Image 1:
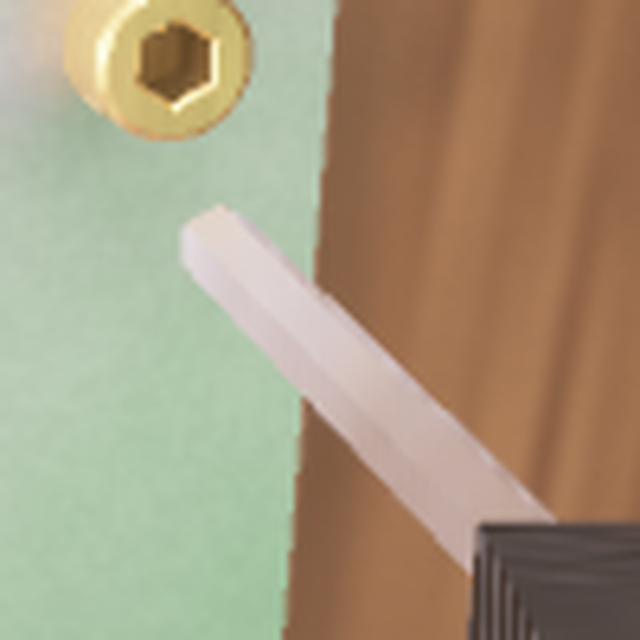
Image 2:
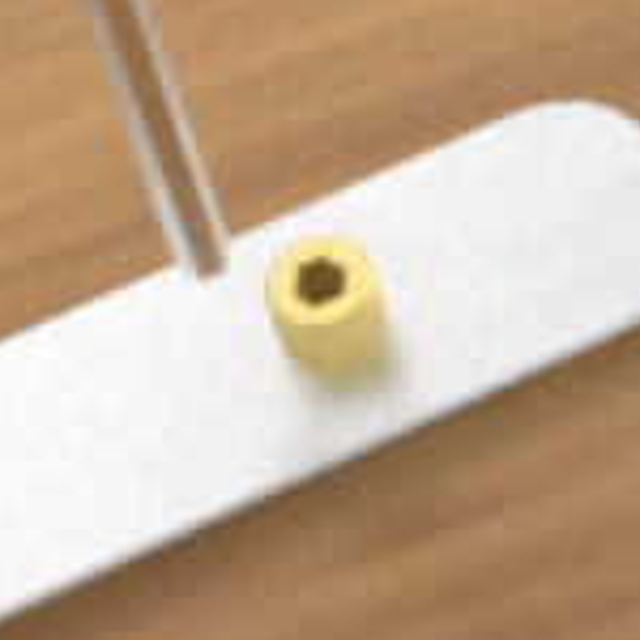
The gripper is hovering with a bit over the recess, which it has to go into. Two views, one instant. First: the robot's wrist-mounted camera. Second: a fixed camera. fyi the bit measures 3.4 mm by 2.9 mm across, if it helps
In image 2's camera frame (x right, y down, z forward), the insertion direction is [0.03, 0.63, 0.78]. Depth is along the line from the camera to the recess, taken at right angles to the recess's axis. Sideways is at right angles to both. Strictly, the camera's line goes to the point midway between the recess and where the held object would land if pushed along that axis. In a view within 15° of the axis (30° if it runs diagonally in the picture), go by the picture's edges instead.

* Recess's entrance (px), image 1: [177, 63]
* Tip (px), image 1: [216, 242]
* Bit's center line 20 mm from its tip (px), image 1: [340, 370]
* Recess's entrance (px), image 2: [319, 280]
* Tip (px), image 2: [206, 262]
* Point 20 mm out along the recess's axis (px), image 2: [270, 107]
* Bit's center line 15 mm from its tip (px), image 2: [153, 113]
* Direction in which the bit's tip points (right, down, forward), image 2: [0.08, 0.69, 0.72]
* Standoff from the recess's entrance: 7.1 mm
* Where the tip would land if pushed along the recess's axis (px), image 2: [225, 320]
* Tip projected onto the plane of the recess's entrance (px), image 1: [163, 205]

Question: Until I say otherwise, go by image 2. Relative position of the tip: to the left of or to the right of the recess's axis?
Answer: Left

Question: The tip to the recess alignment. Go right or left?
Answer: Right

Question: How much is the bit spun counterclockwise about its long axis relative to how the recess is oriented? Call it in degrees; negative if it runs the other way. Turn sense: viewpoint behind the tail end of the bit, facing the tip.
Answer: 0

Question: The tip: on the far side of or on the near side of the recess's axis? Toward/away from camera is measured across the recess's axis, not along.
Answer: Near side

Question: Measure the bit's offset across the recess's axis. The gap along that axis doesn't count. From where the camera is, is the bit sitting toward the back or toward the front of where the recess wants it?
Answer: front

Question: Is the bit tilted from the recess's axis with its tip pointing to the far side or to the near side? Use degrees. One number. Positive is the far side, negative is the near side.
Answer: -5

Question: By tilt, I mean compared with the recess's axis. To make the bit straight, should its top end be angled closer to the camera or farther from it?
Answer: It should be angled closer to the camera.
